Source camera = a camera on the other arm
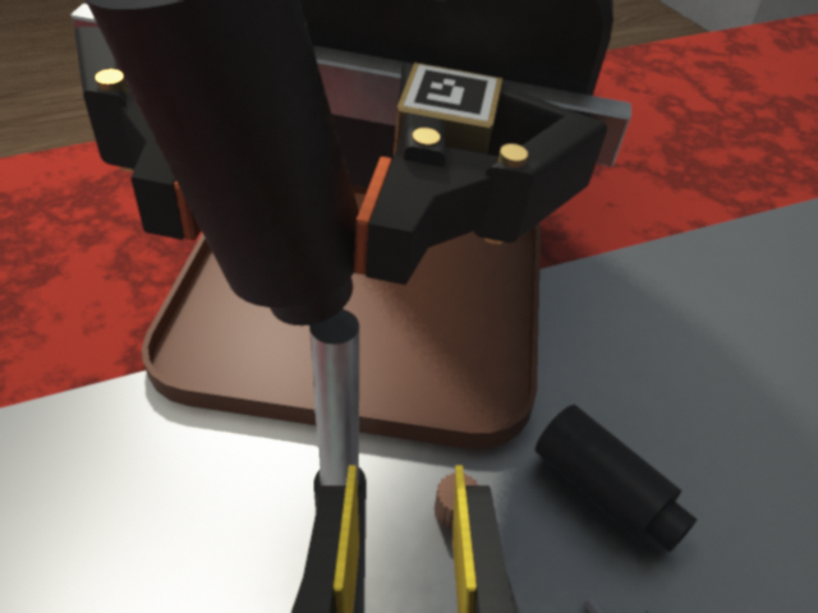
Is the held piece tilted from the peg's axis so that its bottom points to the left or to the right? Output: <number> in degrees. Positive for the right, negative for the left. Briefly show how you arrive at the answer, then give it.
Bottom at (311, 294)
50 mm back along its center line: (212, 38)
If it were straight, that would be at (294, 27)
The difference has a component of 82.8 px to the left
At about 7.61 px/mm, that's 82.8 / 7.61 = 10.9 mm
Its top leans asin(10.9 / 50) = 13° that way, so its bottom points to the right
Final answer: +13
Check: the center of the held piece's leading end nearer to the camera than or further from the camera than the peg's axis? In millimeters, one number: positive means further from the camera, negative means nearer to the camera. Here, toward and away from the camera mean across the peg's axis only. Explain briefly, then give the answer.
Bottom at (311, 294), peg at (334, 325)
Gap along the axis ≈ 6.3 mm
Pushed straight on, it lands at (313, 318)
Its miss has a component of 8.9 px further from the camera
Scale that way ≈ 3.82 px/mm
Offset = 8.9 / 3.82 = 2.3 mm
Final answer: +2.3
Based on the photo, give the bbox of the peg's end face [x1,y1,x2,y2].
[309, 308, 359, 344]
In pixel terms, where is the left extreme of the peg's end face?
(309, 327)
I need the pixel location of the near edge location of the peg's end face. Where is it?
(335, 344)
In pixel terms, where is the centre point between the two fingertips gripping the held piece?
(271, 232)
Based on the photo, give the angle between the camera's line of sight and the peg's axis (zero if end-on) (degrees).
43
